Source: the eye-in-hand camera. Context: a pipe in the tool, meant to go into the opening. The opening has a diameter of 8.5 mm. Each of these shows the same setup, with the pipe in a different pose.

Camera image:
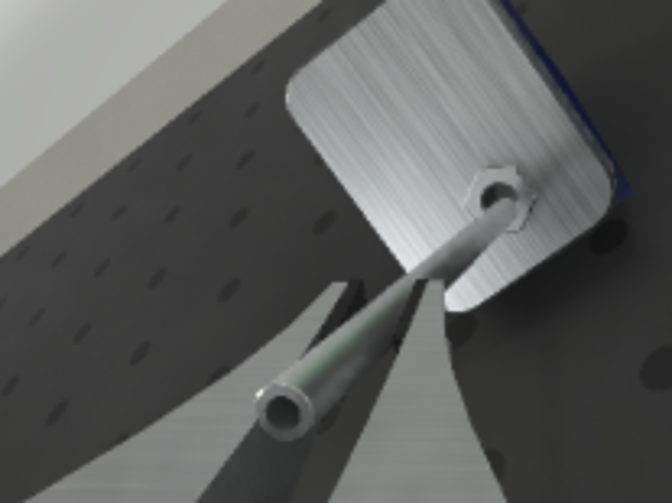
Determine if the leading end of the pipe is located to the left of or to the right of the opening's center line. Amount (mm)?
right, 3 mm

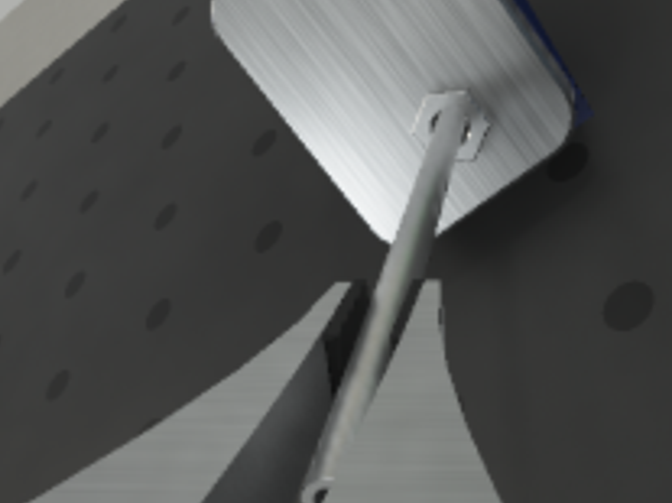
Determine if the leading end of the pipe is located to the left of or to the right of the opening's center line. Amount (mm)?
right, 1 mm

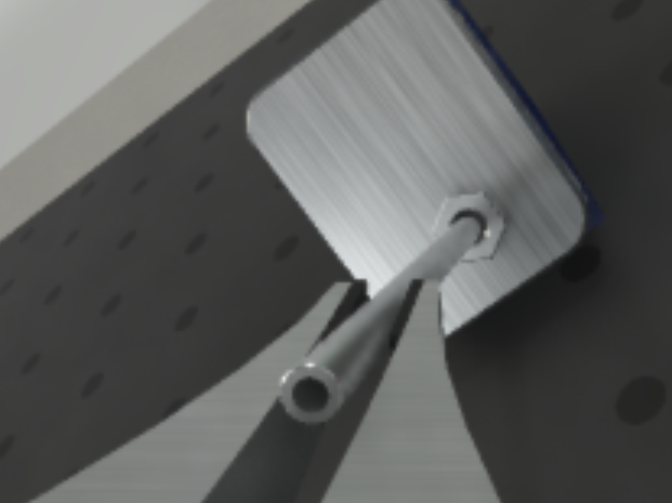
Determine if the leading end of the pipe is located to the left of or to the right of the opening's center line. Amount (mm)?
0 mm

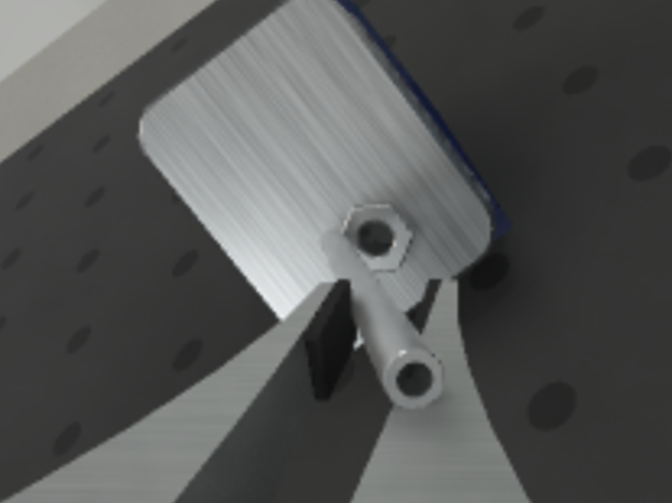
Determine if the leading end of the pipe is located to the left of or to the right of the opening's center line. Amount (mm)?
left, 10 mm
